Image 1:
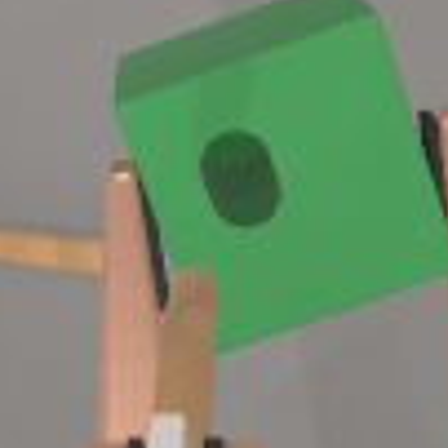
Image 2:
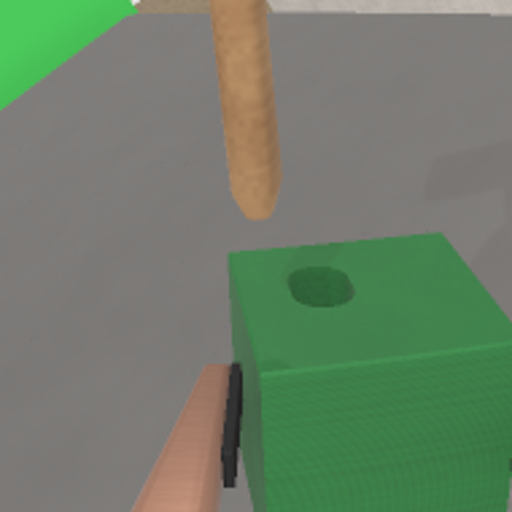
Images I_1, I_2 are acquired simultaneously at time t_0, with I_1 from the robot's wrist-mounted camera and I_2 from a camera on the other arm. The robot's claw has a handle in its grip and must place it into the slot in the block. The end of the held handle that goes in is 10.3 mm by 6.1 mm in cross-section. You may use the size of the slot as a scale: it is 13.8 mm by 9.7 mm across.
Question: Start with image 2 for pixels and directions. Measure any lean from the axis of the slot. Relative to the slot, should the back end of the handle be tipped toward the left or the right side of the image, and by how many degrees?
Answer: Toward the right side, 4.0 degrees

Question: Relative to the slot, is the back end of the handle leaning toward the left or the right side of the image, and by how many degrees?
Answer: Toward the left side, 4.0 degrees

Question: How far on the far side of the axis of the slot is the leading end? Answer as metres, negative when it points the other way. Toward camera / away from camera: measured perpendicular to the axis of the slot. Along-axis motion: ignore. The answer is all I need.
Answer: -0.009

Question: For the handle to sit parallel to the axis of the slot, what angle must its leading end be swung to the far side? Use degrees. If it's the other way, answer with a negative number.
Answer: -0.7

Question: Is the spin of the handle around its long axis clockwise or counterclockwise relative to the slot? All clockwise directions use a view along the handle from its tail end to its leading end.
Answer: clockwise

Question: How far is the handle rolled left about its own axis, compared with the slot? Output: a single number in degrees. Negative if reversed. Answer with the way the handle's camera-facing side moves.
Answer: 20.5

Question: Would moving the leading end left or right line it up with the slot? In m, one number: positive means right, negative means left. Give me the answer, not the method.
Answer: 0.009

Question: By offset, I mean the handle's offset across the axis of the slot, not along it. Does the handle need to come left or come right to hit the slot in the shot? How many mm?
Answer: Right, 9 mm
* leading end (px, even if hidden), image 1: (194, 294)
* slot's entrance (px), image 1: (241, 179)
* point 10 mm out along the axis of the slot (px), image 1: (245, 198)
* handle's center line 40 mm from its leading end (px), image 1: (181, 425)
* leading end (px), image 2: (260, 210)
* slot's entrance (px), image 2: (320, 286)
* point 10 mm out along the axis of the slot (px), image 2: (320, 226)
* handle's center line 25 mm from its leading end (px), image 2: (241, 34)
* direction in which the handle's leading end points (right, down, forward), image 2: [0.08, 0.94, 0.33]
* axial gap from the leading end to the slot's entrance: 0.017 m
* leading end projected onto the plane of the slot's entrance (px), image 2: (264, 316)
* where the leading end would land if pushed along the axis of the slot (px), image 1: (190, 255)
